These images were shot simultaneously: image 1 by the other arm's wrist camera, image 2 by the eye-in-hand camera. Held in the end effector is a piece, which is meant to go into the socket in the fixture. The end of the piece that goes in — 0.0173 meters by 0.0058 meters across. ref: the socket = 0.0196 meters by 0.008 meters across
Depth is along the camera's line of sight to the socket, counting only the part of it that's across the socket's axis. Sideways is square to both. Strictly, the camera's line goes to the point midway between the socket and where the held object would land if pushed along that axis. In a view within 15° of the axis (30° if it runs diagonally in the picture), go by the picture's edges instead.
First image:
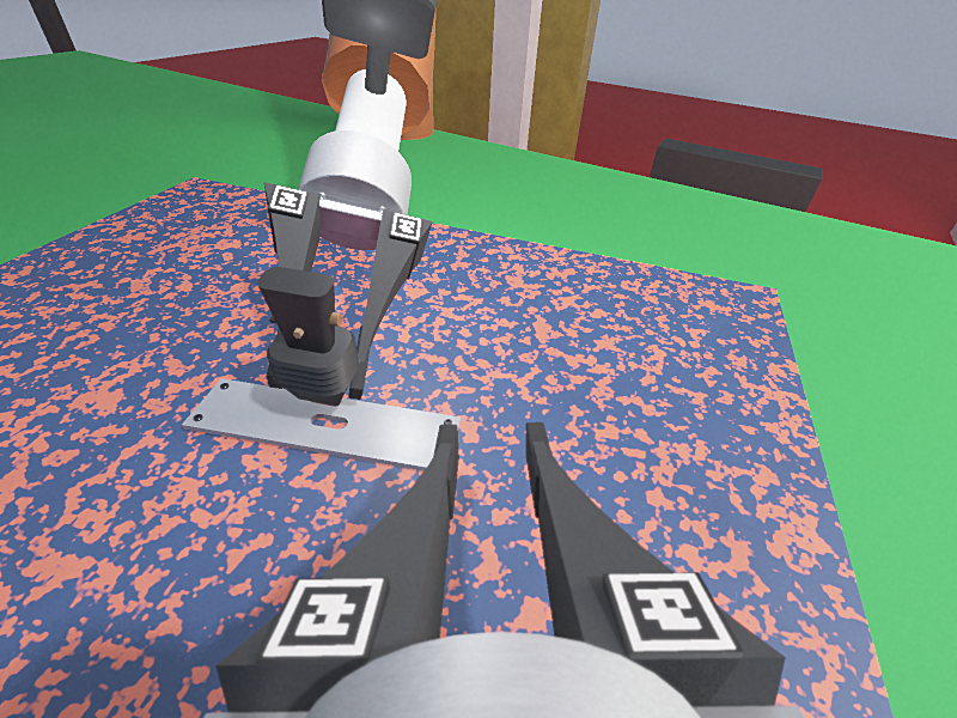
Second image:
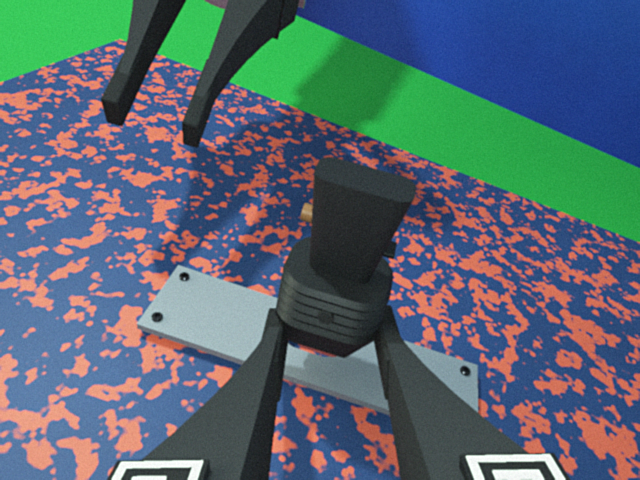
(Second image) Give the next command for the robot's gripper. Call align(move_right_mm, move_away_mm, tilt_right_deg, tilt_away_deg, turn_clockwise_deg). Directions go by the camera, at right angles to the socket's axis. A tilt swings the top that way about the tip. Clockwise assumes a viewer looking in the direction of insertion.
align(-3.4, 6.3, 2, -4, 0)
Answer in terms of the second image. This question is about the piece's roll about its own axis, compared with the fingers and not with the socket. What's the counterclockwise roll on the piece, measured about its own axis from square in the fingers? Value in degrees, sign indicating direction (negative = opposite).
-13
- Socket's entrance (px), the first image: (329, 421)
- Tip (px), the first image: (325, 400)
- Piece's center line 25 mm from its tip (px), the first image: (317, 366)
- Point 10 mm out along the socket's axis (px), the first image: (325, 407)
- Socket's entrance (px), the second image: (310, 343)
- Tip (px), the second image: (318, 347)
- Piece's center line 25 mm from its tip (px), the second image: (331, 300)
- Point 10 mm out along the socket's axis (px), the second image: (314, 328)
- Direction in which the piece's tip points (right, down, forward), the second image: [-0.18, 0.78, 0.60]
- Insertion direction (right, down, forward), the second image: [-0.20, 0.73, 0.66]
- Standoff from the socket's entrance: 8.2 mm
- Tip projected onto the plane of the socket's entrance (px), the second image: (313, 359)
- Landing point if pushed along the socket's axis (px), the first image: (328, 411)
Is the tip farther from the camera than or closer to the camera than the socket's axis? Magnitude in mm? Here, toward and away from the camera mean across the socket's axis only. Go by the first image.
7.1 mm farther
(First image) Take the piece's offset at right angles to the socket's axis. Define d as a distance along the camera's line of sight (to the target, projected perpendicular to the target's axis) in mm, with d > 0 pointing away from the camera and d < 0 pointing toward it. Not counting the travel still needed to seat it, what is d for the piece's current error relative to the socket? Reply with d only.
7.1
